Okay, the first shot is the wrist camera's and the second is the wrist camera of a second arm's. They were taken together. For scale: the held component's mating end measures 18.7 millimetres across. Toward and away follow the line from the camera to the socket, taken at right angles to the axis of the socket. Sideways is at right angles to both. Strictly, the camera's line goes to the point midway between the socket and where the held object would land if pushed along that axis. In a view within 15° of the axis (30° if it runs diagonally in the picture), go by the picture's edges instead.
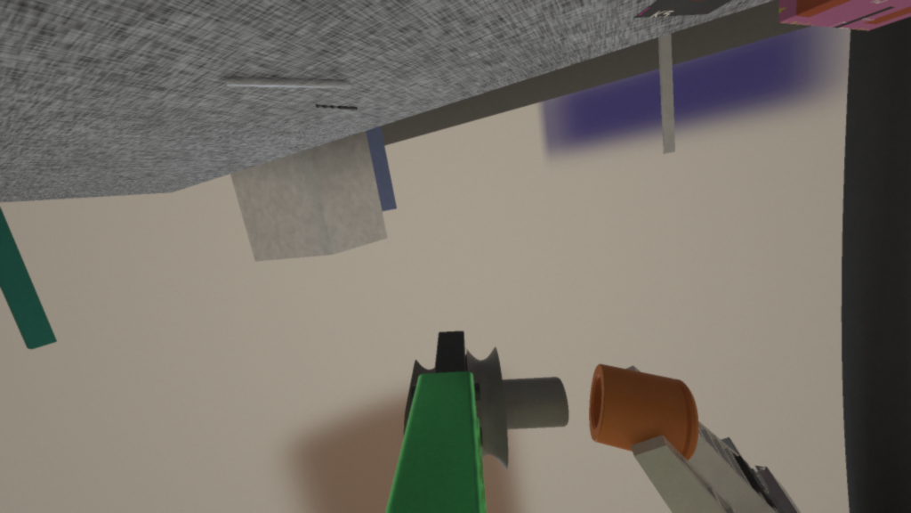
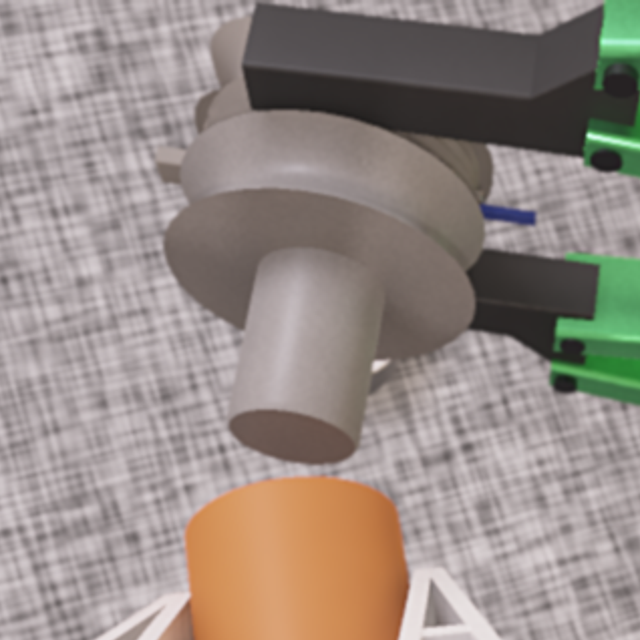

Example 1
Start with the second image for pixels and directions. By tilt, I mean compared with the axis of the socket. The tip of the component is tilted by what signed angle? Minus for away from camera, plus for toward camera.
-7°
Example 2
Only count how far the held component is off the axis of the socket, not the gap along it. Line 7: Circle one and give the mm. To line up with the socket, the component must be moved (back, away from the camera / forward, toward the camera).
Back, away from the camera, 2.6 mm
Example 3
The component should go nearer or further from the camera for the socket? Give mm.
Further, 2.6 mm.
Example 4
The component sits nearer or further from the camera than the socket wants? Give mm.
Nearer, 2.6 mm.
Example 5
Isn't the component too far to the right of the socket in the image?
Yes
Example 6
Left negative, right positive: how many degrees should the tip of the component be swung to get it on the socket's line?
16°
